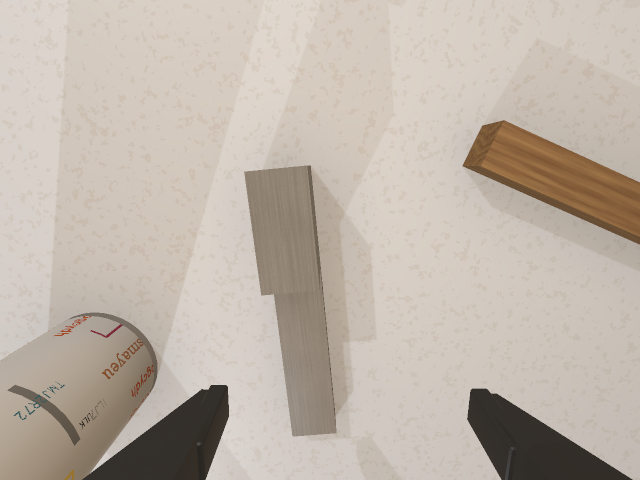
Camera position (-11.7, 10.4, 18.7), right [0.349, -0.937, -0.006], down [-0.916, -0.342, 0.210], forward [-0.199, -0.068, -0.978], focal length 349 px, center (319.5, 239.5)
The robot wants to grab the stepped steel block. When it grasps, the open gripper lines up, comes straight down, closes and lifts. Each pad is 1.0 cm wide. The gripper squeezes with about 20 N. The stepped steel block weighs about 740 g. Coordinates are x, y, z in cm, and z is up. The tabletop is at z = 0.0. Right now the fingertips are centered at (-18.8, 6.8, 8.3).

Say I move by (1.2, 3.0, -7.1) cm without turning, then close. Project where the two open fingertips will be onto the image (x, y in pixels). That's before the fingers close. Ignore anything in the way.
(216, 274) and (370, 276)

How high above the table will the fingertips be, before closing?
1.2 cm

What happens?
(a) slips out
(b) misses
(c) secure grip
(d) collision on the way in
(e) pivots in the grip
c

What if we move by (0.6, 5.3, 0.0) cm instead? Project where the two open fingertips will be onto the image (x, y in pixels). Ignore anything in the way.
(80, 334) and (329, 338)

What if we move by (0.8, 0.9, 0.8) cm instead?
(202, 388) and (463, 392)

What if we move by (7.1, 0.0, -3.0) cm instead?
(304, 196) and (516, 198)

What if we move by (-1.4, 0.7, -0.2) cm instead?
(199, 423) and (429, 426)
